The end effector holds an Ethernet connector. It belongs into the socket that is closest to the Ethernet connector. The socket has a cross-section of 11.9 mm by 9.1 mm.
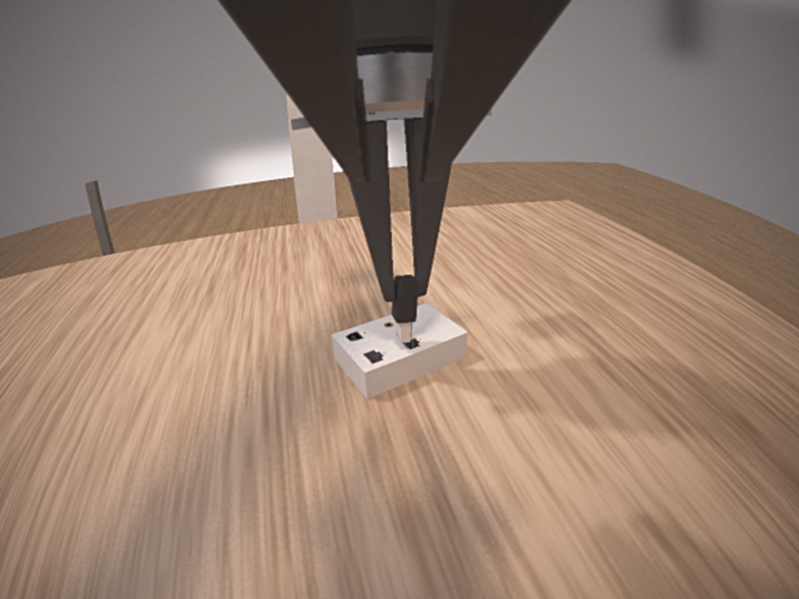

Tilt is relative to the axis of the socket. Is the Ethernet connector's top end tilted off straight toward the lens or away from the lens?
Away from the lens, 3 degrees.
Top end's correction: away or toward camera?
toward
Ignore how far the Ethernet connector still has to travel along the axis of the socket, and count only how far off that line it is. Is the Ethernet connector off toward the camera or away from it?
toward
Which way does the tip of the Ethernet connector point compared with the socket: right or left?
Left
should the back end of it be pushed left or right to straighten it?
left
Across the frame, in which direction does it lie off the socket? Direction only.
left
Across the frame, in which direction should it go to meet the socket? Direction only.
right
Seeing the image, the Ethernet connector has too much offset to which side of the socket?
The left
